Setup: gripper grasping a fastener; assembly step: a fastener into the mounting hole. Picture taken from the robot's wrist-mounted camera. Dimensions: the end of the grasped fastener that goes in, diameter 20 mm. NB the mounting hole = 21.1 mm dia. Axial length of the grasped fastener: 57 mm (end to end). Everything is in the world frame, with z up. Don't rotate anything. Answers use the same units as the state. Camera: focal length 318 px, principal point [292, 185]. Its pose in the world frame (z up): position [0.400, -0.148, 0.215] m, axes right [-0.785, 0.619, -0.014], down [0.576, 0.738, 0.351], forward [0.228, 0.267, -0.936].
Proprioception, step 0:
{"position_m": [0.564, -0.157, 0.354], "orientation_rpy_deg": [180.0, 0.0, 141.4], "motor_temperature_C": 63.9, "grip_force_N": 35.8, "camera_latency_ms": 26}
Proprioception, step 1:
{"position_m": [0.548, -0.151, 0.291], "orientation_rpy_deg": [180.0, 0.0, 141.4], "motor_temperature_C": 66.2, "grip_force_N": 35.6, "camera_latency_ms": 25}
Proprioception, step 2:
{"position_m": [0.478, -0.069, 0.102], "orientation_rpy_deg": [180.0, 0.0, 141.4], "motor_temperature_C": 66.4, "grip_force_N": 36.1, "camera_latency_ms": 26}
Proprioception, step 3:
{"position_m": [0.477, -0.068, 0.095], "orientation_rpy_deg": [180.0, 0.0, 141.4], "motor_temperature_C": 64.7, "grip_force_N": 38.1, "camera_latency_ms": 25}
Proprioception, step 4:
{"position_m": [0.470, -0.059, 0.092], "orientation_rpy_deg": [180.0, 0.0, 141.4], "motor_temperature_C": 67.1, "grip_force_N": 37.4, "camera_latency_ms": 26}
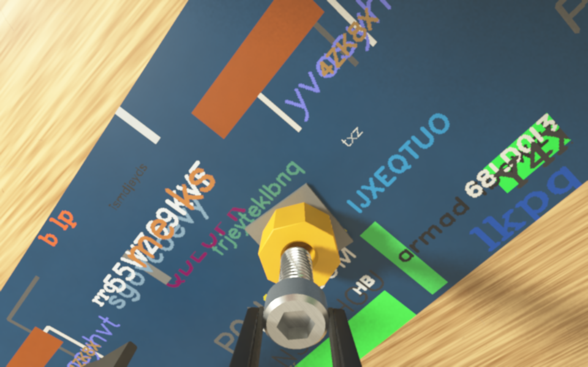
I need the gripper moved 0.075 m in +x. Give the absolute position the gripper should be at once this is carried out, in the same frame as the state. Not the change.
[0.545, -0.059, 0.092]

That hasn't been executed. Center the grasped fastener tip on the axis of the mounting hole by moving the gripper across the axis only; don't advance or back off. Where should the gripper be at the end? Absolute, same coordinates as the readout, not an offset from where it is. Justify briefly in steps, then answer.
Now at [0.470, -0.059, 0.092]
Move by [0.001, 0.004, 0.000]
x: 0.470 + 0.001 = 0.471
y: -0.059 + 0.004 = -0.055
z: 0.092 + 0.000 = 0.092
Answer: [0.471, -0.055, 0.092]

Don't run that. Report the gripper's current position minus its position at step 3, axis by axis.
[-0.007, 0.009, -0.003]
